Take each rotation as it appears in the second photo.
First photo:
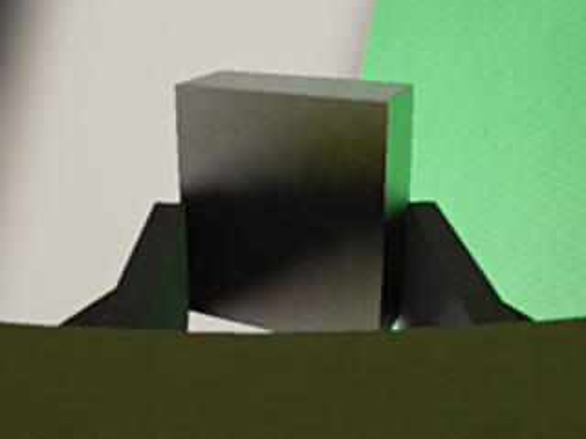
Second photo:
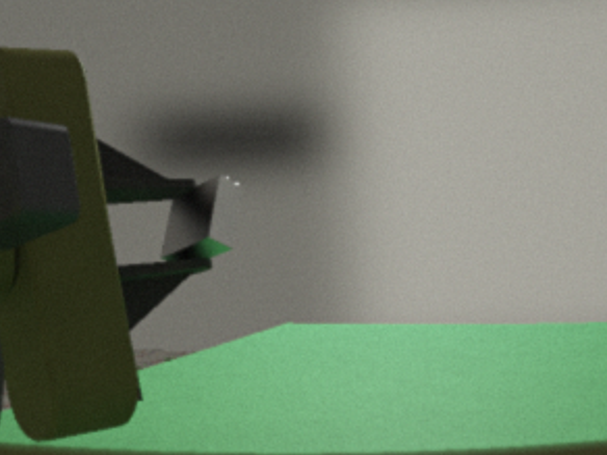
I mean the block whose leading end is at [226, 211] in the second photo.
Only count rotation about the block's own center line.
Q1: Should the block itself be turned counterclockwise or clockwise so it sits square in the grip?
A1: Counterclockwise
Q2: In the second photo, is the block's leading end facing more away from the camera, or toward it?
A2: Toward
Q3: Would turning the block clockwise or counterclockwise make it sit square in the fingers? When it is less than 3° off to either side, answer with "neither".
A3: Counterclockwise
